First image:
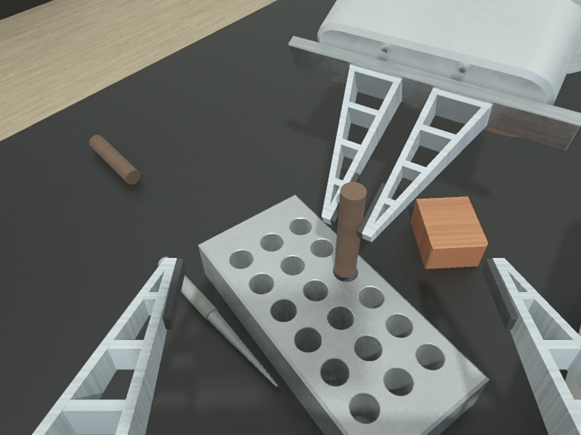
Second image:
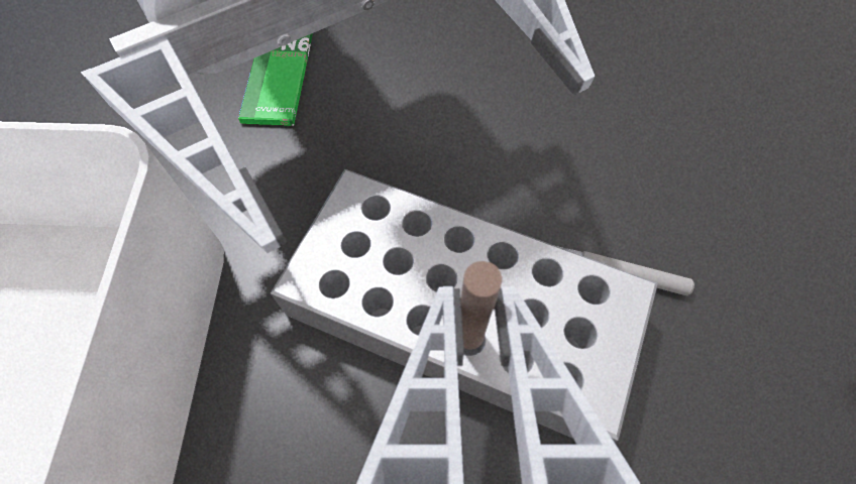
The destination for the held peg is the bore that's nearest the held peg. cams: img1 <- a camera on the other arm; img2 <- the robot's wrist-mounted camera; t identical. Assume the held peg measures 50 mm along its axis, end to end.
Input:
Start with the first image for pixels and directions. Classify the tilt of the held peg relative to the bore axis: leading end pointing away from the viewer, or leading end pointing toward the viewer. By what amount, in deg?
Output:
0°

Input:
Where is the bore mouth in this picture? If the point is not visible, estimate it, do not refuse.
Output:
(345, 271)

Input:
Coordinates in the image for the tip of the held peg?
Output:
(345, 268)

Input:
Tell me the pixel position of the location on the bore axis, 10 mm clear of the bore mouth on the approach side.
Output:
(347, 258)

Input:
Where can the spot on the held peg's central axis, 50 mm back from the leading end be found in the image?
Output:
(353, 191)

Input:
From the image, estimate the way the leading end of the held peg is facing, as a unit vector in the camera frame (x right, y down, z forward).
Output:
[0.02, 0.68, 0.73]

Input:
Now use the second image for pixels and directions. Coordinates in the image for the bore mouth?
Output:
(468, 339)

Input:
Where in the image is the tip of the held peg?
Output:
(469, 334)

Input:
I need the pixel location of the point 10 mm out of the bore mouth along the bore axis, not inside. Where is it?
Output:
(470, 330)

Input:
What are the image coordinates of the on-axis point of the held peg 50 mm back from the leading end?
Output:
(482, 278)

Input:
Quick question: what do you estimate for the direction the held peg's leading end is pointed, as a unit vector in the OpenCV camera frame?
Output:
[0.00, 0.45, 0.89]

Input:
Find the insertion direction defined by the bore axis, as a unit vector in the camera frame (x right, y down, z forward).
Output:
[0.00, 0.45, 0.89]

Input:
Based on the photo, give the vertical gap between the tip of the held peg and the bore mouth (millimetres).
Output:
3 mm

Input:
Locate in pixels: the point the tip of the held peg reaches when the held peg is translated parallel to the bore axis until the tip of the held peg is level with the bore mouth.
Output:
(469, 337)

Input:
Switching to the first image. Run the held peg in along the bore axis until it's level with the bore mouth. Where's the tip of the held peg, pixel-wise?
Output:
(344, 272)
